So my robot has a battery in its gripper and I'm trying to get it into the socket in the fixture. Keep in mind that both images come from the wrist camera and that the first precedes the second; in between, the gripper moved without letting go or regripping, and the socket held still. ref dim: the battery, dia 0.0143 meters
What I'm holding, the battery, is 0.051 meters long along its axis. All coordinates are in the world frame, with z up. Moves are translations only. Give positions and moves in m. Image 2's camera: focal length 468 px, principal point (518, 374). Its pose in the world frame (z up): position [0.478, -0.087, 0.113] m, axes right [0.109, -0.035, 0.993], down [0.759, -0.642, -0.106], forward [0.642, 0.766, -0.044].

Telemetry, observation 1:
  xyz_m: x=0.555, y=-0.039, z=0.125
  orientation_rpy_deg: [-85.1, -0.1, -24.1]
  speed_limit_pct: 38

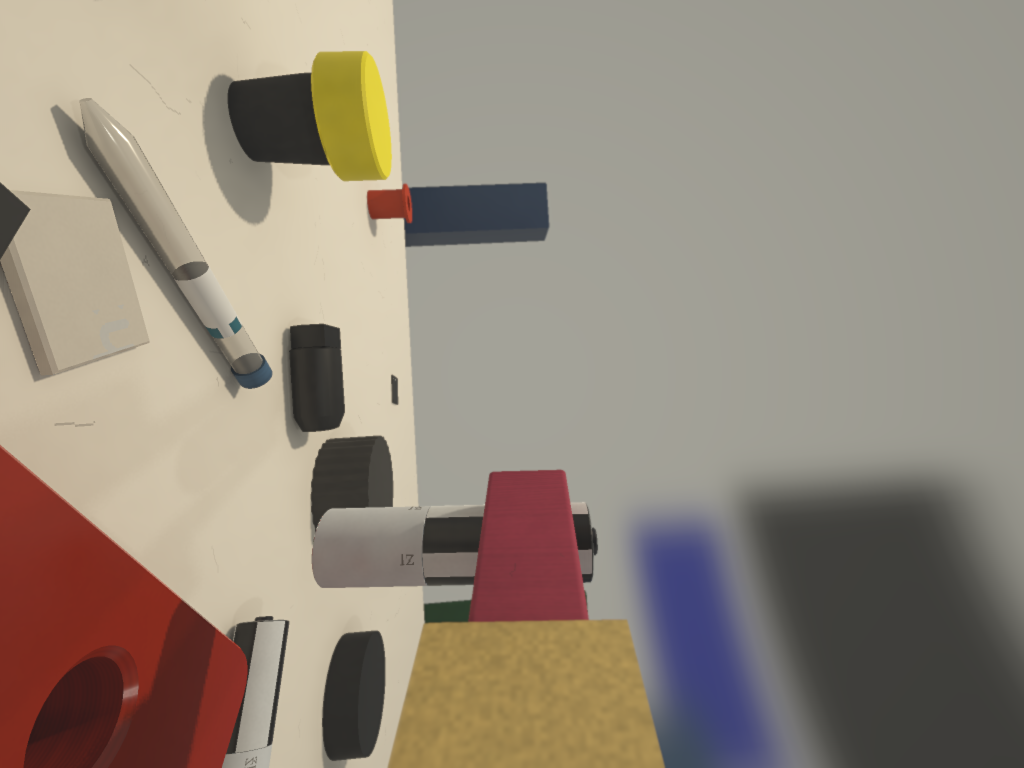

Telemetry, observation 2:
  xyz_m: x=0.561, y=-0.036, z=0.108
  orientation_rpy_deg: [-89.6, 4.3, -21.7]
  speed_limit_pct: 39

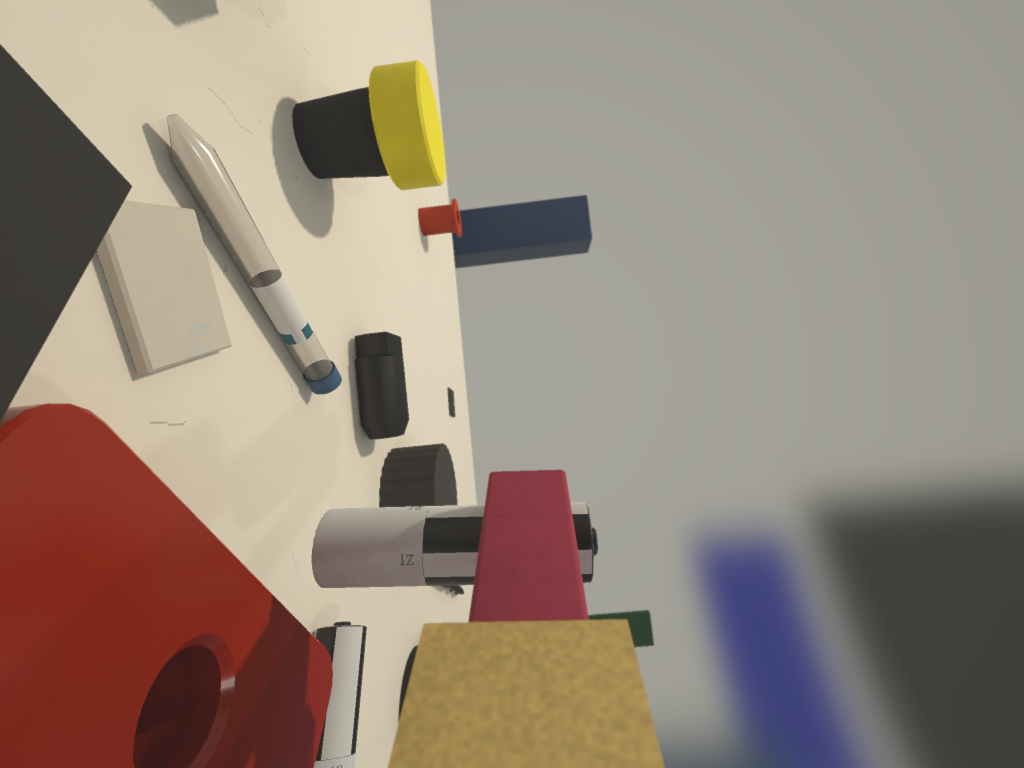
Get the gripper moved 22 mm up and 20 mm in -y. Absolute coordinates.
x=0.561, y=-0.056, z=0.130

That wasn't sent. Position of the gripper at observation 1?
x=0.555, y=-0.039, z=0.125
